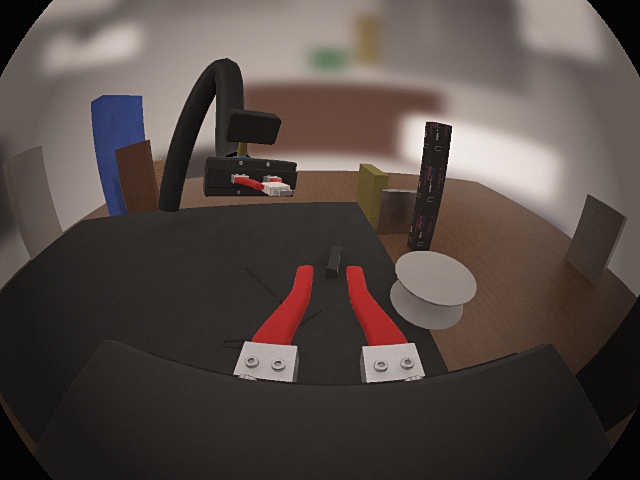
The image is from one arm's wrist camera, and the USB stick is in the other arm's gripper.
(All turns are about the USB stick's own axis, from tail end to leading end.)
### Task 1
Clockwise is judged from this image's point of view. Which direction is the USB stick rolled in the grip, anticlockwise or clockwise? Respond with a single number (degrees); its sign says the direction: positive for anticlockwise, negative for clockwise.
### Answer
5.9
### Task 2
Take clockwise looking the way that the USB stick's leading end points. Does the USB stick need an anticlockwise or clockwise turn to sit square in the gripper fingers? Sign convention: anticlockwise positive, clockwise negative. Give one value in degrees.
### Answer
5.9
